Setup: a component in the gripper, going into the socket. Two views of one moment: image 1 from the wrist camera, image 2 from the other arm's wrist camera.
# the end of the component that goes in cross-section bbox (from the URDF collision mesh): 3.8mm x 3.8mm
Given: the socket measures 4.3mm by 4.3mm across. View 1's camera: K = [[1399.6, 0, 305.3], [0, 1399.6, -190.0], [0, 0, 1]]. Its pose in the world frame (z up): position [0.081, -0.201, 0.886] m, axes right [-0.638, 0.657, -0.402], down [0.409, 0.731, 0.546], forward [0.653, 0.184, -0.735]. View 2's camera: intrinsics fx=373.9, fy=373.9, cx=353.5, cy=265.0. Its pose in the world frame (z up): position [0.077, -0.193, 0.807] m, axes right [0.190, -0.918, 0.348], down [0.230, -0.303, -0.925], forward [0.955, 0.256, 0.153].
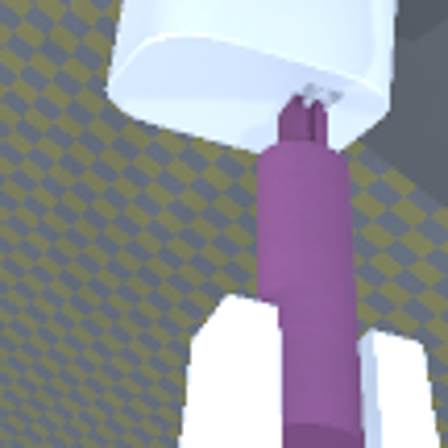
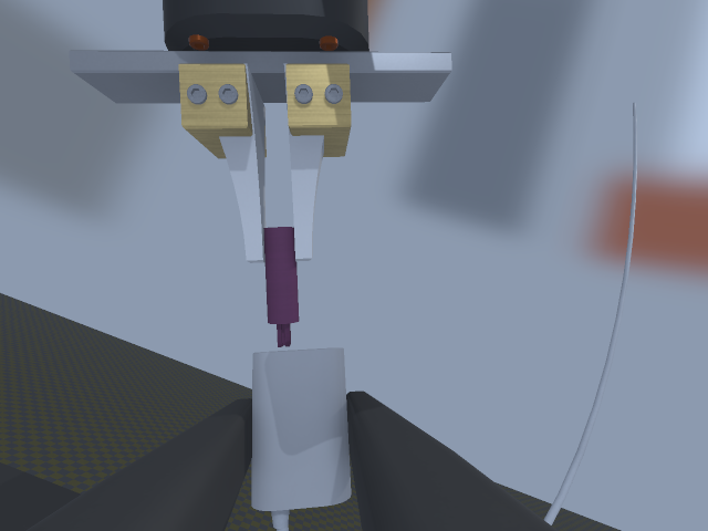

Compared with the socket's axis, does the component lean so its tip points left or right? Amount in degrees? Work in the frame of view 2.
2 deg right

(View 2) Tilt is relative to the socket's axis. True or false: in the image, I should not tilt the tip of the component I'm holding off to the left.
False

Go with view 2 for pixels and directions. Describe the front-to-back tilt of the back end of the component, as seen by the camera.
Leaning toward the camera

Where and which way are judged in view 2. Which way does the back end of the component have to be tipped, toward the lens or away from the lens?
Away from the lens

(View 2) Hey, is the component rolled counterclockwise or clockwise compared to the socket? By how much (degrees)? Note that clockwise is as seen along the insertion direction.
Unclear from this view: somewhere between 23 deg clockwise and 19 deg counterclockwise. I'd look again from closer, or from another side.

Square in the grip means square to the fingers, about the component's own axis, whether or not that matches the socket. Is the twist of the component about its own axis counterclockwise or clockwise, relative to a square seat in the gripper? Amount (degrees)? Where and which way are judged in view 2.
Can't tell exactly from this view: probably between 6 deg clockwise and 36 deg counterclockwise. I'd look again from closer, or from another side.

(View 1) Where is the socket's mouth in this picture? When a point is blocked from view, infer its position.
x=318, y=97

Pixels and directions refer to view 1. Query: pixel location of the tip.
x=302, y=107

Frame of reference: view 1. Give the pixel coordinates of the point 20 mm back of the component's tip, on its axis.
x=306, y=272

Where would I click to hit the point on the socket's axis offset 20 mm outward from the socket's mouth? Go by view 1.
x=300, y=281

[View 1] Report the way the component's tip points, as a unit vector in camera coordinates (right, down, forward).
[-0.02, -0.62, 0.78]

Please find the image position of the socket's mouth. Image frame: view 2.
x=278, y=351

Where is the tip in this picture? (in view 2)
x=284, y=345

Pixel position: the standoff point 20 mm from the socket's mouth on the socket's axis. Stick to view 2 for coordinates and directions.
x=278, y=288

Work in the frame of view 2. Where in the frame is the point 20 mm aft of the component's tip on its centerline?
x=281, y=282

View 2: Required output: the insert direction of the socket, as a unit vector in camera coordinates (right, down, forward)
[0.06, 0.97, -0.24]

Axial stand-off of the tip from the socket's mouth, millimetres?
1.7 mm

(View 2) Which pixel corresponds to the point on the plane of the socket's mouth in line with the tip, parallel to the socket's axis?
x=284, y=351

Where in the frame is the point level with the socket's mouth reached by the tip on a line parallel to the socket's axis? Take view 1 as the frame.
x=303, y=93
